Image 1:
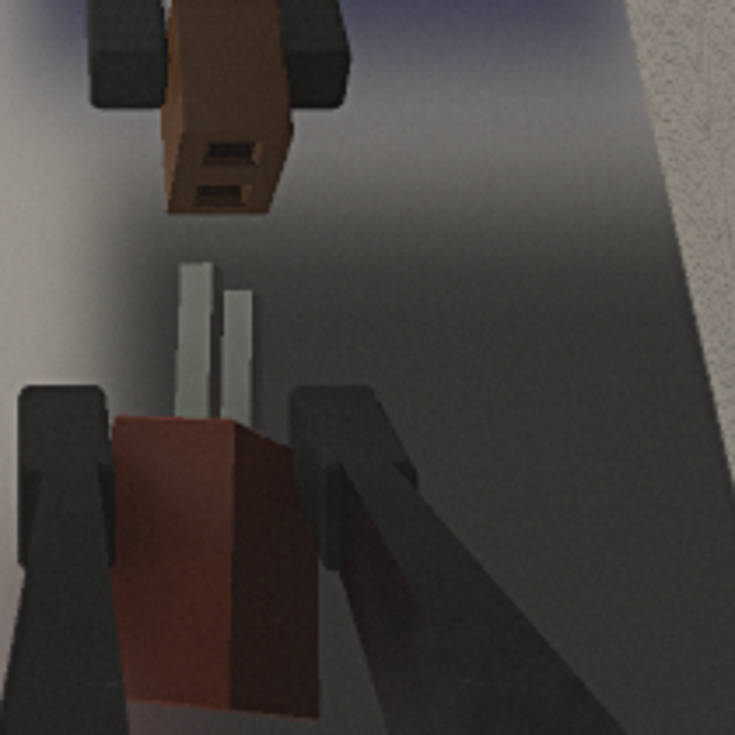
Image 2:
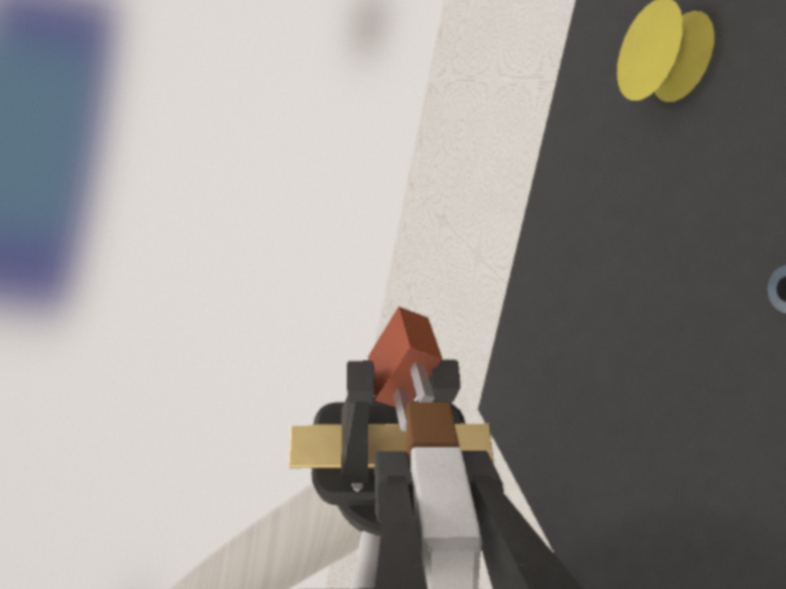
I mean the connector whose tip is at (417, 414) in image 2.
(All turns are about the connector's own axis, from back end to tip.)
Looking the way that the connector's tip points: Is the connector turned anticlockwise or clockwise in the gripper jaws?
anticlockwise

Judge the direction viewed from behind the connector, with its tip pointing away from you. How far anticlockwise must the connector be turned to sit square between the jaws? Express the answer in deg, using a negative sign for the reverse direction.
-28

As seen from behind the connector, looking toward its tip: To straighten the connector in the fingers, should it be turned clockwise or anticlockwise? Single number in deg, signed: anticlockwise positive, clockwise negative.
-28

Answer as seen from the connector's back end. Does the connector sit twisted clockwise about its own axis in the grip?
no
